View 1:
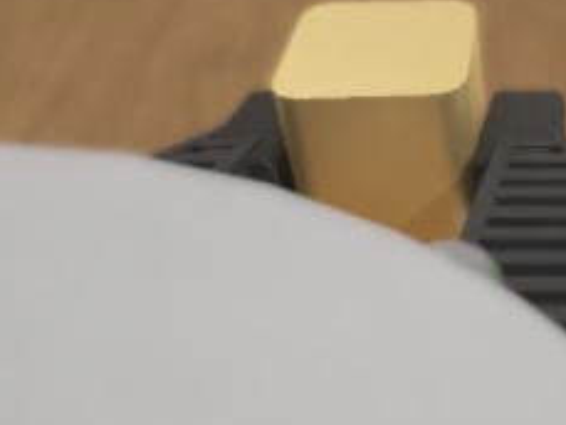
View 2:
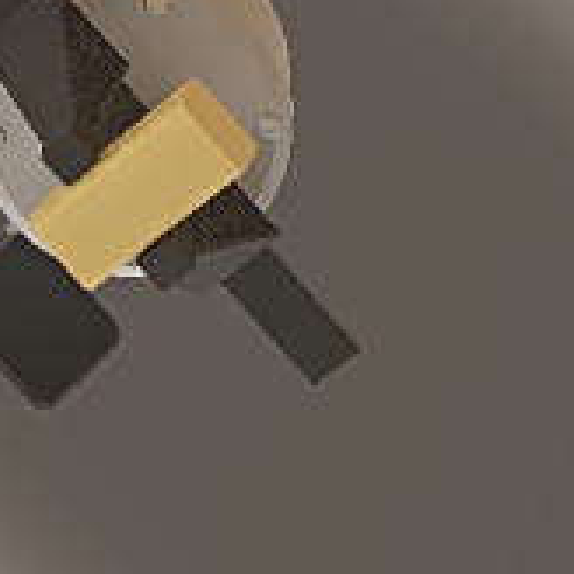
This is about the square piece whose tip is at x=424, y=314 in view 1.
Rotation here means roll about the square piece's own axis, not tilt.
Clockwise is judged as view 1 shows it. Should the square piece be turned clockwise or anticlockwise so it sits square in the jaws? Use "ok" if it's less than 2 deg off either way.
clockwise
